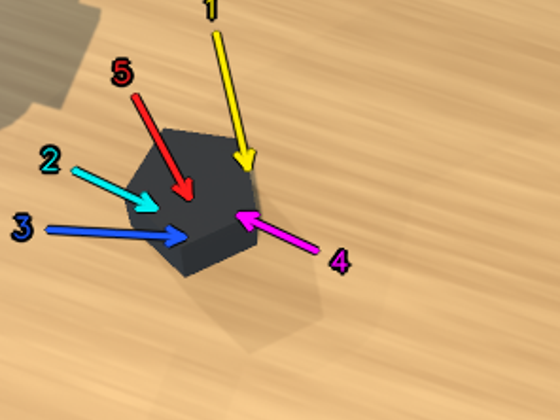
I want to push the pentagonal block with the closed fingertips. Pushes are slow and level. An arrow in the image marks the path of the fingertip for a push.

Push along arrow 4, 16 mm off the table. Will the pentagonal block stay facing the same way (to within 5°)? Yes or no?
Yes

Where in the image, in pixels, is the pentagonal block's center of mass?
(195, 200)

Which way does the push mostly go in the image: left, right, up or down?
left

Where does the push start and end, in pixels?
From (316, 250) to (239, 215)
